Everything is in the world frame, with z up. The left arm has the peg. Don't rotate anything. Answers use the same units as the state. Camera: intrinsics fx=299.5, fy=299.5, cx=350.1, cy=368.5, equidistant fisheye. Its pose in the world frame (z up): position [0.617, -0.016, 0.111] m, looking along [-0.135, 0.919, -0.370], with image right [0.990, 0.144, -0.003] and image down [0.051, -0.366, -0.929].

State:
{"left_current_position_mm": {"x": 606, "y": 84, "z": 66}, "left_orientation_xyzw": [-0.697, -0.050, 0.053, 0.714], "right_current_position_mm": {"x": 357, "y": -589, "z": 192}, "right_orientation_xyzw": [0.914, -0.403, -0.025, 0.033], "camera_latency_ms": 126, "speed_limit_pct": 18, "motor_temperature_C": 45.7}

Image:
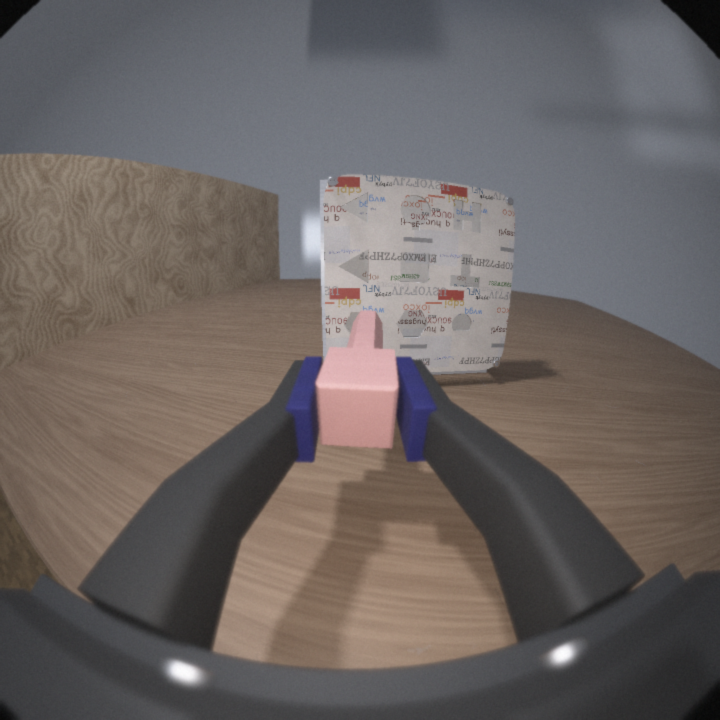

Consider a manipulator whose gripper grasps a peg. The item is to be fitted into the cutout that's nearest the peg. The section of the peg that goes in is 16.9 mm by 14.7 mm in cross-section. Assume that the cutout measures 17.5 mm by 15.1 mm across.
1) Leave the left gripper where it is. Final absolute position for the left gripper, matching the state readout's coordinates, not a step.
{"x": 606, "y": 84, "z": 66}
